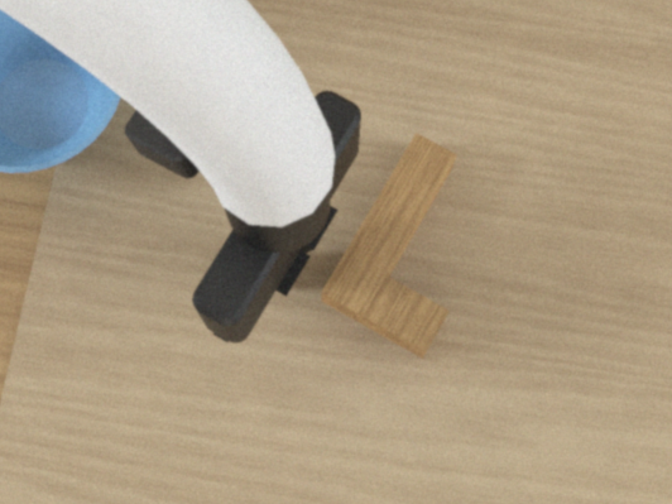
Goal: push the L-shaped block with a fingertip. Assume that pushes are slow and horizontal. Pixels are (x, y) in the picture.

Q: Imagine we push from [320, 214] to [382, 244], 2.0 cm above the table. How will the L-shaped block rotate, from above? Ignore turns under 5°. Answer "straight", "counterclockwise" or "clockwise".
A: straight
